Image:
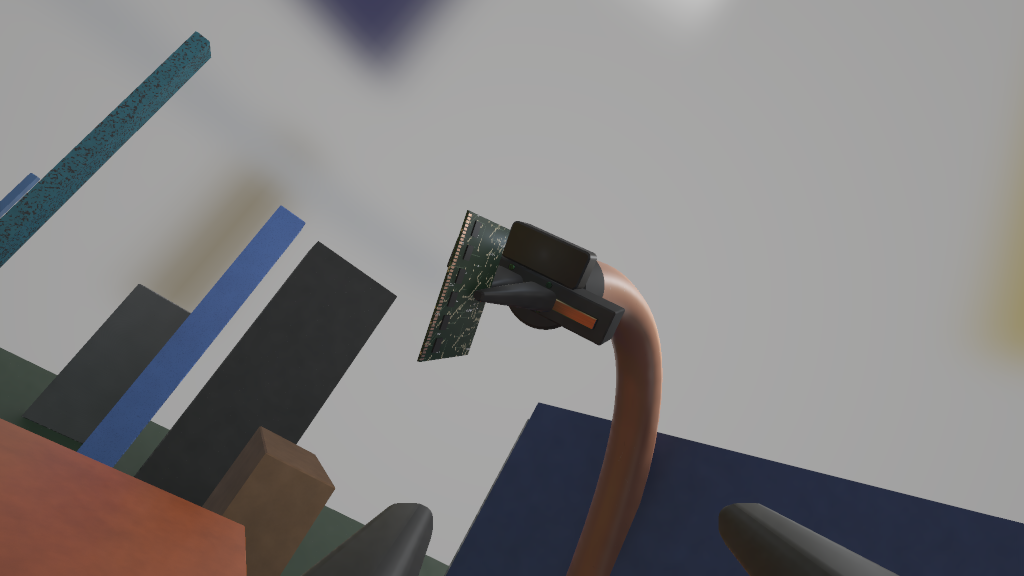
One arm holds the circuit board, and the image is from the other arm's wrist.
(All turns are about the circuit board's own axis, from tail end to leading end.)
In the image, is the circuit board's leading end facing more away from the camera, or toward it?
toward
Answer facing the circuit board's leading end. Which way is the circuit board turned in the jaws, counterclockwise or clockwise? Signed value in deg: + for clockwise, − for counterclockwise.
-6.2
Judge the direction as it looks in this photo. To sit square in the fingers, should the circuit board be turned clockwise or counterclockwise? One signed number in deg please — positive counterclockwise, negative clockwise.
-6.2
